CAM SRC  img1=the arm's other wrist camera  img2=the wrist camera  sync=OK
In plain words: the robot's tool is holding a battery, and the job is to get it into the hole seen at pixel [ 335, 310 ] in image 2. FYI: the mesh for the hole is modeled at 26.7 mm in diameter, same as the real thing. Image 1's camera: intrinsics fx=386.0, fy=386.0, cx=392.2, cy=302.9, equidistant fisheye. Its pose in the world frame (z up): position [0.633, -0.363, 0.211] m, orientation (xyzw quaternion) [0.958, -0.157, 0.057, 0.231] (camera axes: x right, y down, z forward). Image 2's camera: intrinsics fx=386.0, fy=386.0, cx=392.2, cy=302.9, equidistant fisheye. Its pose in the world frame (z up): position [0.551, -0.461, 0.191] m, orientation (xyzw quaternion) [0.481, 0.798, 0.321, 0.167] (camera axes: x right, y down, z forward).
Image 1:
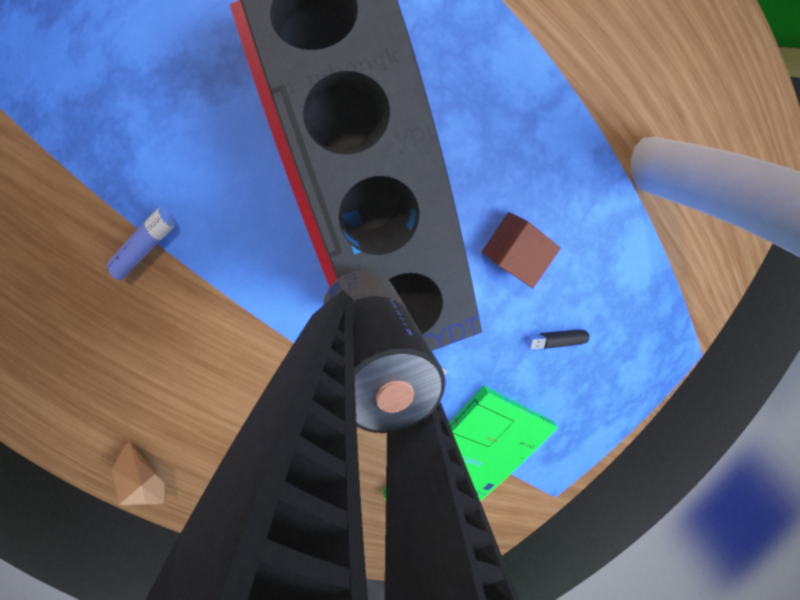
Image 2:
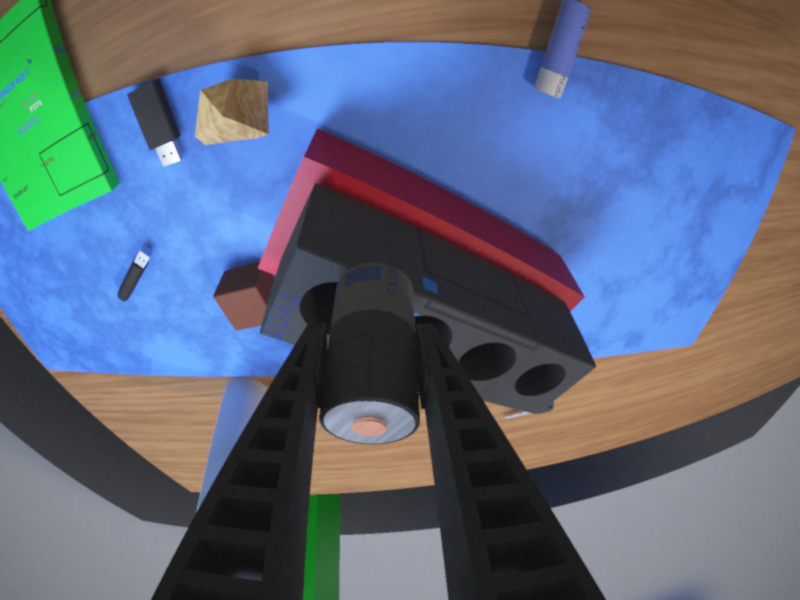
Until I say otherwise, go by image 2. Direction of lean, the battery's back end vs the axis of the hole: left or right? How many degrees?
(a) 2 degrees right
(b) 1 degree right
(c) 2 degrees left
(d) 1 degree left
c

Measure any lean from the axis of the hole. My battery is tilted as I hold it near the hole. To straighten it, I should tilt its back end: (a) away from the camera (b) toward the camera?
b

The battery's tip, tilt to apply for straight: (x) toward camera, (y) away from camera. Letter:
y

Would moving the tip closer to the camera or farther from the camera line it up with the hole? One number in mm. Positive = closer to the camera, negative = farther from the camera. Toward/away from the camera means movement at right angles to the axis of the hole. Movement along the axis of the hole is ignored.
-11

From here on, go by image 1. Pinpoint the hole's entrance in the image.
[407, 307]

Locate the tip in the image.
[360, 304]

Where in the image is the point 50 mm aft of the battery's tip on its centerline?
[394, 395]

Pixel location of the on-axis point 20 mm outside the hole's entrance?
[421, 334]

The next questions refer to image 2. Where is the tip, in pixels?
[374, 291]

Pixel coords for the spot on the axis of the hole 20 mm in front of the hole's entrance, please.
[332, 352]

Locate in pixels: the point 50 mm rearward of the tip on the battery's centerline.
[369, 424]

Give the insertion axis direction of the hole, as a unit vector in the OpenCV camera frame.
[-0.04, -0.67, 0.74]

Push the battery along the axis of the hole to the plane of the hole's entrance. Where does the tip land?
[374, 288]

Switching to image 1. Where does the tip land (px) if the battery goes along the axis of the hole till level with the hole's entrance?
[360, 302]
